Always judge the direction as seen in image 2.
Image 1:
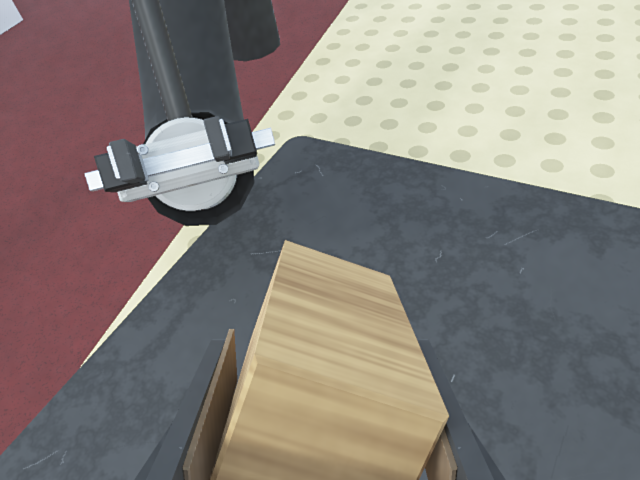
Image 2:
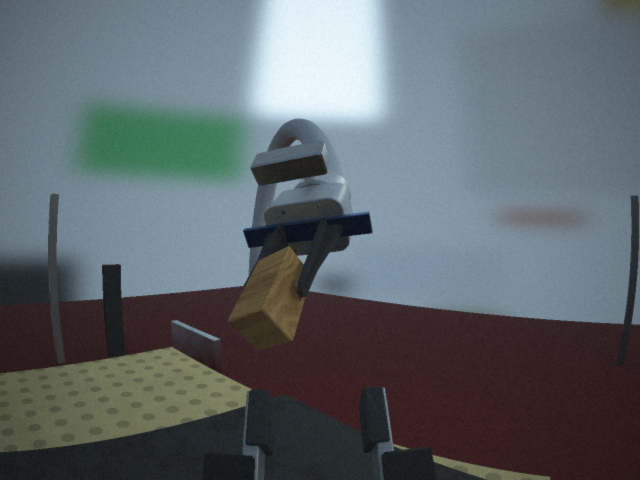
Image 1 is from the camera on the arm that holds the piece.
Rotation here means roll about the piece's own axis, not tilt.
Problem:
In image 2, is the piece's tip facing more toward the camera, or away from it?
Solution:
toward
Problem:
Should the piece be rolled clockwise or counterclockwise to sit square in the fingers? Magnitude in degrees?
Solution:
19.5° clockwise
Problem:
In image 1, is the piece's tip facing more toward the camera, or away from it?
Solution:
away
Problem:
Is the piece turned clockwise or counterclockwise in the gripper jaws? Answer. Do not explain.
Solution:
counterclockwise
